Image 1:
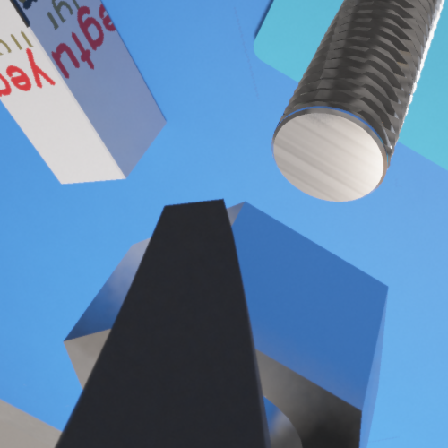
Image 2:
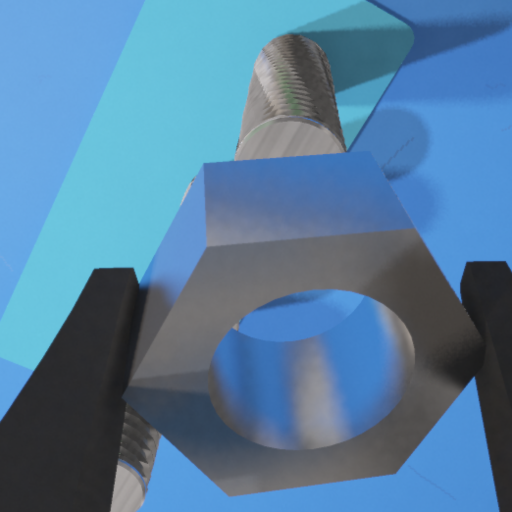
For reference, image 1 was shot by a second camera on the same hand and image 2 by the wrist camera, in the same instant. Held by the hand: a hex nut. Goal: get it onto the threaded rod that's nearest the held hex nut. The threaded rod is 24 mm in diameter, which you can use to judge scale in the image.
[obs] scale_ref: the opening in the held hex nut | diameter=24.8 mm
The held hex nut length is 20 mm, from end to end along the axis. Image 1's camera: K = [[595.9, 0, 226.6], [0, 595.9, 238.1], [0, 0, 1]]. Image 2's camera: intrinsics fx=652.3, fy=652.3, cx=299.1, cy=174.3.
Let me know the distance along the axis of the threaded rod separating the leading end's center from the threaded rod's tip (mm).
38.6 mm
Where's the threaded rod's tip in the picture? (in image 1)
(326, 160)
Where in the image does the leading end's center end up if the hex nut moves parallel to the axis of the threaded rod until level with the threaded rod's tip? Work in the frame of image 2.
(291, 170)
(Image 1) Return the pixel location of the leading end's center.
(257, 316)
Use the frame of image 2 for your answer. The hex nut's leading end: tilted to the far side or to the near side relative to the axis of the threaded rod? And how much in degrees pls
Near side, 3.0 deg
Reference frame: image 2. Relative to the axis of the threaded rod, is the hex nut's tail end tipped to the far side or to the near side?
Far side
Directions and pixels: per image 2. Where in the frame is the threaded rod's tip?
(291, 172)
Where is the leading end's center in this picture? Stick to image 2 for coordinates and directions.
(290, 275)
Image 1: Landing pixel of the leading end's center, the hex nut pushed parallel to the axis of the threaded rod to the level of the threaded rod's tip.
(324, 159)
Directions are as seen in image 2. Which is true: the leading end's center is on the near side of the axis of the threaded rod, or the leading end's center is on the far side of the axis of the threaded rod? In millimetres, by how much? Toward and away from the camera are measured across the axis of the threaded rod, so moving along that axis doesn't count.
Near side, 0.4 mm
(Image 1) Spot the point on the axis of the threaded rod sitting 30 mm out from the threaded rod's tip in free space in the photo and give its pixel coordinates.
(277, 275)
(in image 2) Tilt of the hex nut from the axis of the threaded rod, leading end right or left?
Left
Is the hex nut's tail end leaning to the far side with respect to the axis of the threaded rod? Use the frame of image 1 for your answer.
No
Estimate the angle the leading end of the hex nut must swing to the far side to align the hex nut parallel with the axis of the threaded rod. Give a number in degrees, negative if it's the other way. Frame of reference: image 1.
-8.5
